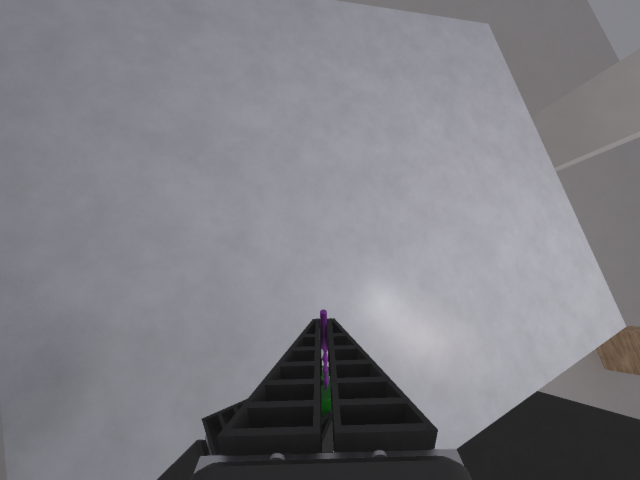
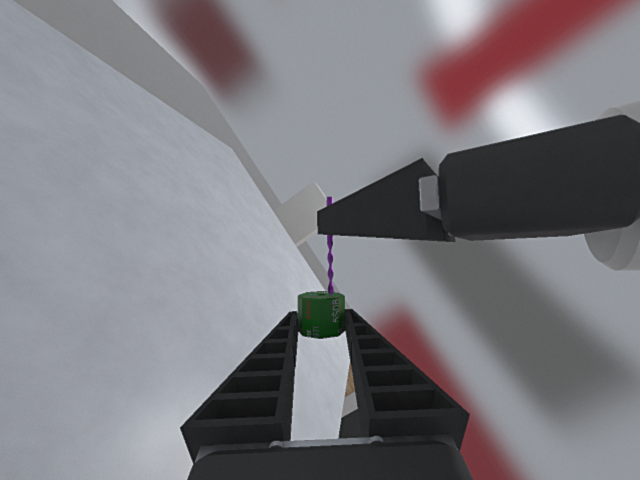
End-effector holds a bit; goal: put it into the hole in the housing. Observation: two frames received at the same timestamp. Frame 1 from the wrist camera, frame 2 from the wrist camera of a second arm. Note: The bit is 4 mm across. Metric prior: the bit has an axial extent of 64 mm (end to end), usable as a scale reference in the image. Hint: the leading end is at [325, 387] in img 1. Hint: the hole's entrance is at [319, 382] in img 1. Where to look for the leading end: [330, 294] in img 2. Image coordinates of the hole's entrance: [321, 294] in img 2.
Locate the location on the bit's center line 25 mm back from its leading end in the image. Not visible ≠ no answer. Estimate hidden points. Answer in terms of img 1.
[324, 360]
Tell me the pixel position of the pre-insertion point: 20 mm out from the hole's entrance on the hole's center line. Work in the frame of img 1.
[318, 361]
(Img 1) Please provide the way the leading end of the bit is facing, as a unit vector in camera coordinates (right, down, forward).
[0.03, 0.93, 0.37]
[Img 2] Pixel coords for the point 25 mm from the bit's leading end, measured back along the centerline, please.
[330, 255]
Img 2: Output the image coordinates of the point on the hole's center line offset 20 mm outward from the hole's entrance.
[321, 263]
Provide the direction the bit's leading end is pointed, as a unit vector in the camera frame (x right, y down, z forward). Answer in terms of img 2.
[0.01, 1.00, -0.04]
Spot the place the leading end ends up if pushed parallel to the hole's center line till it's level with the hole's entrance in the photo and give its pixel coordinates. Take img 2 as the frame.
[330, 294]
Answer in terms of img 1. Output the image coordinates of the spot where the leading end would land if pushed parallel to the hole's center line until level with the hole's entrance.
[325, 388]
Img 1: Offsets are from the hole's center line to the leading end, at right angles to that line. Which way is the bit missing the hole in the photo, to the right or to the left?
It's missing it to the right.
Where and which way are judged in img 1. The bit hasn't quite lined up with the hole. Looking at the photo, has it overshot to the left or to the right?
It has overshot to the right.
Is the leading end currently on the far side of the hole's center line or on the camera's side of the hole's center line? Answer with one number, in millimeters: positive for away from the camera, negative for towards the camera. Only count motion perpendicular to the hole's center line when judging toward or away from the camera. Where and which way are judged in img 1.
-4.3
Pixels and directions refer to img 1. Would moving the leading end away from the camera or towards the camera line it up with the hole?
away
